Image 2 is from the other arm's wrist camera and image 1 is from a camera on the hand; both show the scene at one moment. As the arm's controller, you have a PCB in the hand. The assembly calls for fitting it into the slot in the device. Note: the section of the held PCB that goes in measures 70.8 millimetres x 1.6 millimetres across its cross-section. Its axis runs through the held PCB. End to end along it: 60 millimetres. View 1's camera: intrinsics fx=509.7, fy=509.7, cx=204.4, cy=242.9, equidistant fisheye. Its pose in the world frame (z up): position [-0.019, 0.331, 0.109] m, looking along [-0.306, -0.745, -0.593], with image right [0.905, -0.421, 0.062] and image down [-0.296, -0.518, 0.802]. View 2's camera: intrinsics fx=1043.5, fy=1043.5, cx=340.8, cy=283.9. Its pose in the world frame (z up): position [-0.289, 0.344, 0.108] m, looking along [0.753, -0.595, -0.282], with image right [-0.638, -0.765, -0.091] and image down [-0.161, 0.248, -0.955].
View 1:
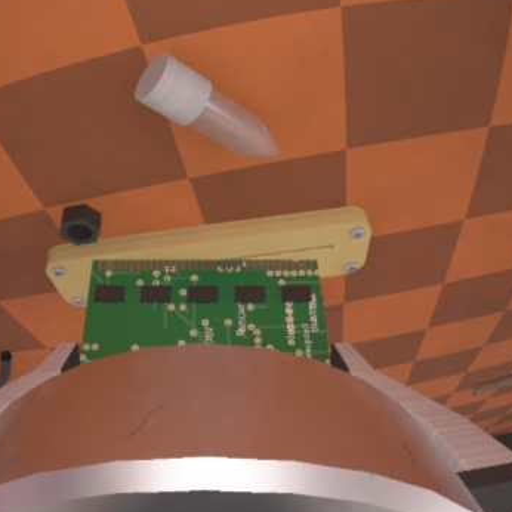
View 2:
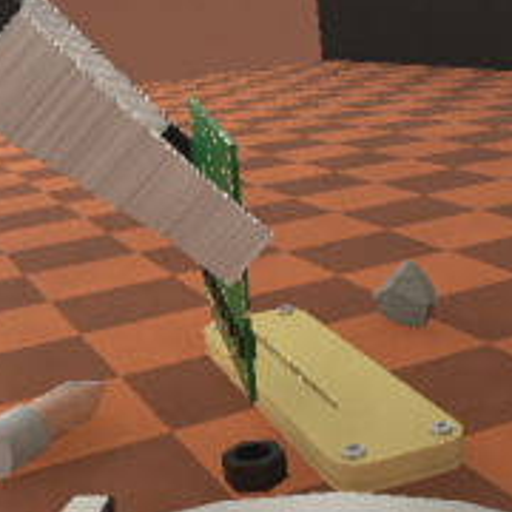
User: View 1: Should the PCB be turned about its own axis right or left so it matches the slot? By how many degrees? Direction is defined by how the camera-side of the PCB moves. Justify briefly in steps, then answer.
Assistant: Across its leading end, its midline runs from (97, 260) to (312, 260)
Matched to the slot, that would run from (100, 268) to (313, 252)
So it's rolled about 8° right
Answer: left, 8 degrees

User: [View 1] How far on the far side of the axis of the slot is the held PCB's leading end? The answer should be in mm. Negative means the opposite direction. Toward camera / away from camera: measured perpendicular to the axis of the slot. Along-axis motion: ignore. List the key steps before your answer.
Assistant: View 1: leading end at (204, 260), slot at (233, 259)
View 2: leading end at (228, 346), slot at (289, 363)
Let g be the gap along the axis, d the offset away from view 1's camera, and s the offset to the right in view 1
s ≈ -9.5 mm
In view 1 it looks -0.7 mm out along the axis: 0.83 g + 0.56 d + 0.02 s = -0.7
In view 2 it looks -15.1 mm across the axis (right is positive): 0.97 d - 0.25 s = -15.1
Solving: g = 11.5 mm, d = -18.0 mm
Answer: -18.0

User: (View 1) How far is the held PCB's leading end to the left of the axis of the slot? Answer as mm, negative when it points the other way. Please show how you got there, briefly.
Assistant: Leading end at (204, 260), slot at (233, 259)
Gap along the axis ≈ 11.6 mm
Pushed straight in, it lands at (202, 231)
Its miss has a component of 27.9 px left
Scale that way ≈ 2.94 px/mm
Offset = 27.9 / 2.94 = 9.5 mm
Answer: 9.5

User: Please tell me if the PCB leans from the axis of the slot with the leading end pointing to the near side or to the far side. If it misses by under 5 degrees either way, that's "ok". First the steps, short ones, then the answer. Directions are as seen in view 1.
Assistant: If it were straight, the PCB would be seen about 56° from end-on
It's seen about 57° from end-on
Its rear end leans 57 - 56 = 1° to the far side, so its leading end points to the near side
Answer: ok
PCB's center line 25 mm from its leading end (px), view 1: (204, 333)
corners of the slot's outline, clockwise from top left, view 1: (137, 270), (329, 245), (328, 248), (139, 273)
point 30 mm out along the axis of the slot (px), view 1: (242, 336)
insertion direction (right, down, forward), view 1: [-0.06, -0.80, 0.59]
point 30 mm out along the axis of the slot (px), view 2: (277, 258)
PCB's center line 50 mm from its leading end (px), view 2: (212, 157)
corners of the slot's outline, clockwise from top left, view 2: (248, 330), (254, 329), (340, 404), (333, 405)
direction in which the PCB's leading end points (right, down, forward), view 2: [0.05, 0.94, 0.33]
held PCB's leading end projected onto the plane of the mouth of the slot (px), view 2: (234, 388)
